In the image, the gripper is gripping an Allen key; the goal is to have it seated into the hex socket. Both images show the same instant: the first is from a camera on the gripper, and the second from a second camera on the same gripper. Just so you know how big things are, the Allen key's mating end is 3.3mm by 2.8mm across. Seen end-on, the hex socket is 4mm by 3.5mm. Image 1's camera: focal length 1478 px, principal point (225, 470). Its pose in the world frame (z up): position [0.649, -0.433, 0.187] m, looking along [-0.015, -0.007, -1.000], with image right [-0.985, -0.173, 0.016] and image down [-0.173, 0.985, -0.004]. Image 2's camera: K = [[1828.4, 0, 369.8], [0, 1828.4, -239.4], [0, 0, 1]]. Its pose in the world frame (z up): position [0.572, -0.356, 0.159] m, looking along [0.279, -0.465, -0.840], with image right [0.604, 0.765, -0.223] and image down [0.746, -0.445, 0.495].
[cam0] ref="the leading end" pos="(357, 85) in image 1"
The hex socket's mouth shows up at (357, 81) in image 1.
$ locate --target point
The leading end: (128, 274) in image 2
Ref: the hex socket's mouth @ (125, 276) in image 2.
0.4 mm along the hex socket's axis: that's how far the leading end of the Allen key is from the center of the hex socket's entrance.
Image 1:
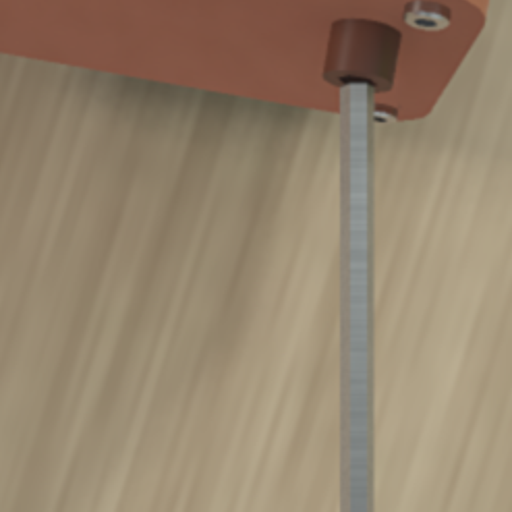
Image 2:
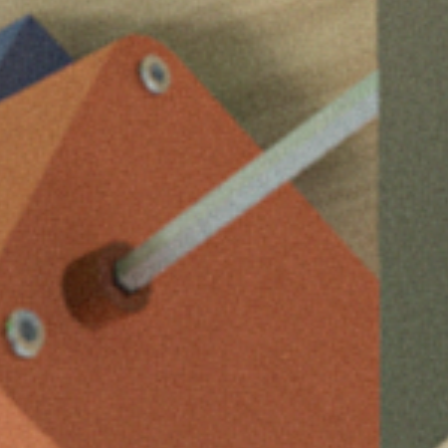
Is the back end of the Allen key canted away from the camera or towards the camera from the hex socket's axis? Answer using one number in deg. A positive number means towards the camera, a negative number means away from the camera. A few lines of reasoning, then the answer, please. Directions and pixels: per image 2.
If it were straight, the Allen key would be seen about 49° from end-on
It's seen about 44° from end-on
Its back end leans 49 - 44 = 5° towards the camera, so its leading end points away from the camera
=> 5
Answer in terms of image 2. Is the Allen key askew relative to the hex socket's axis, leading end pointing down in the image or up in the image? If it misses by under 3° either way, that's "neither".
down
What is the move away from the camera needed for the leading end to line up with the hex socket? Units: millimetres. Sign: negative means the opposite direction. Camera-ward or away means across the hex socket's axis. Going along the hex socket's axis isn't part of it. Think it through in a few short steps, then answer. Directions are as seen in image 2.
Image 2: leading end at (128, 274), hex socket at (125, 276)
Image 1: leading end at (357, 85), hex socket at (357, 81)
Let g be the gap along the axis, d the offset away from image 2's camera, and s the offset downward in image 2
s ≈ 0.0 mm
In image 2 it looks 0.3 mm out along the axis: 0.75 g + 0.66 d = 0.3
In image 1 it looks 0.4 mm out along the axis: 0.96 g + 0.22 d - 0.15 s = 0.4
Solving: g = 0.4 mm, d = 0.0 mm
=> 0.0
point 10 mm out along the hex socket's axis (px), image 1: (339, 184)
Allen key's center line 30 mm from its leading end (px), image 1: (357, 399)
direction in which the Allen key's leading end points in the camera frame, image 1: [0.00, -1.00, 0.00]
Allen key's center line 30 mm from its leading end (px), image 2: (337, 121)
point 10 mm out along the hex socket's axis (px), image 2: (204, 241)
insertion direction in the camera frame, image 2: [-0.77, 0.45, 0.47]
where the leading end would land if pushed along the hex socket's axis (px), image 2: (125, 276)
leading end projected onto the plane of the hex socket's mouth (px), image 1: (358, 81)
